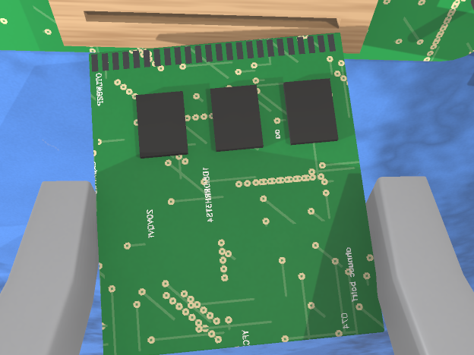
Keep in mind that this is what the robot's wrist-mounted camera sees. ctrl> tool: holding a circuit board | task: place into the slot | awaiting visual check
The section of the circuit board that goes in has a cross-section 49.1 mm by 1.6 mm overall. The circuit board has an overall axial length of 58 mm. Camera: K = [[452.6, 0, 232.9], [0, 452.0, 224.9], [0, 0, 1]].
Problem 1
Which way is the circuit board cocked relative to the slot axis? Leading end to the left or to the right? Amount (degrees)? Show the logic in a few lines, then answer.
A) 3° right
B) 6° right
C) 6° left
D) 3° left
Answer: Leading end at (215, 44)
50 mm back along its center line: (240, 301)
If it were straight, that would be at (212, 283)
The difference has a component of 31.9 px to the right
At about 6.21 px/mm, that's 31.9 / 6.21 = 5.1 mm
Its tail end leans asin(5.1 / 50) = 6° that way, so its leading end points to the left
Answer: C
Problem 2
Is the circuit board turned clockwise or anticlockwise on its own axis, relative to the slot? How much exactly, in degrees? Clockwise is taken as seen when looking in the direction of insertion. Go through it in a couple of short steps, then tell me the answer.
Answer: Across its leading end, its midline runs from (92, 54) to (336, 34)
Matched to the slot, that would run from (90, 51) to (335, 37)
So it's rolled about 3° anticlockwise
Answer: Anticlockwise, 3°
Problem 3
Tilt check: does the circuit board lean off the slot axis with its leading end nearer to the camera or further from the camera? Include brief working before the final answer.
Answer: If it were straight, the circuit board would be seen about 40° from end-on
It's seen about 59° from end-on
Its tail end leans 59 - 40 = 19° further from the camera, so its leading end points nearer to the camera
Answer: Nearer
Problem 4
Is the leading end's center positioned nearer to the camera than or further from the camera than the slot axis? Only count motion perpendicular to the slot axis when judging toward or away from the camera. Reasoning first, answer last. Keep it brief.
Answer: Leading end at (215, 44), slot at (213, 19)
Gap along the axis ≈ 4.0 mm
Pushed straight in, it lands at (215, 30)
Its miss has a component of 10.9 px further from the camera
Scale that way ≈ 4.37 px/mm
Offset = 10.9 / 4.37 = 2.5 mm
Answer: Further
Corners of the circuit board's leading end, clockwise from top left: (91, 52), (337, 31), (335, 36), (93, 57)
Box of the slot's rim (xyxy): [83, 10, 341, 28]
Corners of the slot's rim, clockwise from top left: (83, 10), (341, 18), (338, 28), (86, 21)
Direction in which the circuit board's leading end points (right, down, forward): [-0.10, -0.98, 0.16]
